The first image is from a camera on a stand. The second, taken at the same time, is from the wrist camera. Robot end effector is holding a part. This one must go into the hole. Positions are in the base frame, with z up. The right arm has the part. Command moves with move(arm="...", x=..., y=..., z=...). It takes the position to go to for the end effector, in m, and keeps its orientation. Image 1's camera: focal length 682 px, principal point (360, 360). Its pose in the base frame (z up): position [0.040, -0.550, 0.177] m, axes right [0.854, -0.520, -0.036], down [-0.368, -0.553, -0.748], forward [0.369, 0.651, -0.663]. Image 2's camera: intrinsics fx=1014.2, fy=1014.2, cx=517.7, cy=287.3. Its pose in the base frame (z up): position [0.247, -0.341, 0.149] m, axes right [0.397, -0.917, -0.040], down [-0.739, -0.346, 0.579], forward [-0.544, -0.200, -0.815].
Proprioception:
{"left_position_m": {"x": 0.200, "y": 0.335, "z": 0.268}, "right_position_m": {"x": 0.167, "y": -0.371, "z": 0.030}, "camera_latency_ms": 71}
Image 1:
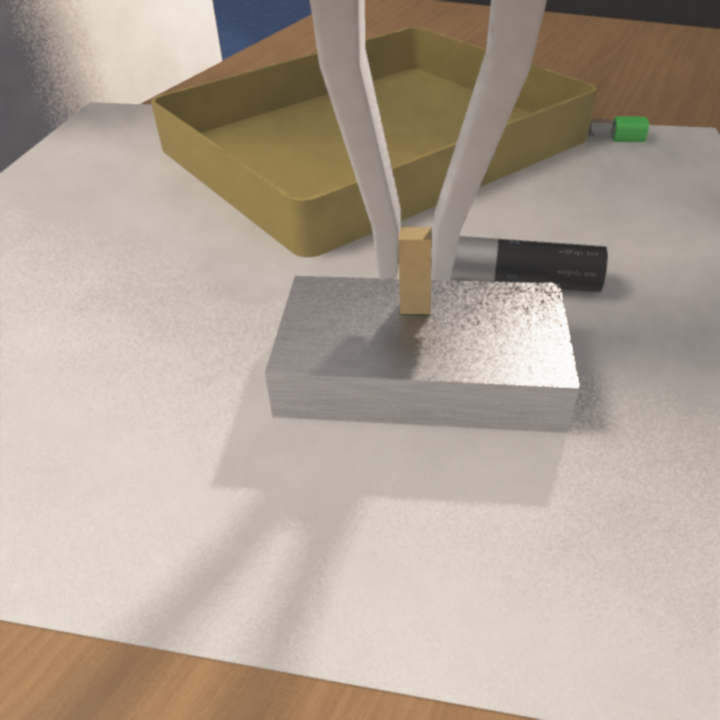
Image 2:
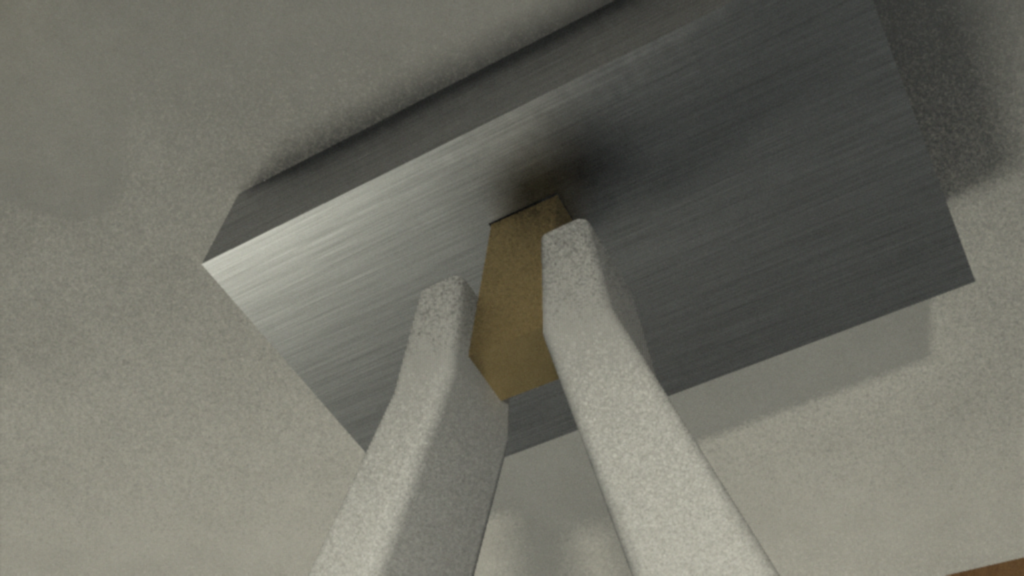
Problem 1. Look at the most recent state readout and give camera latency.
71 ms
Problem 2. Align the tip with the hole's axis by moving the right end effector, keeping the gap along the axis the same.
move(arm="right", x=0.167, y=-0.371, z=0.030)
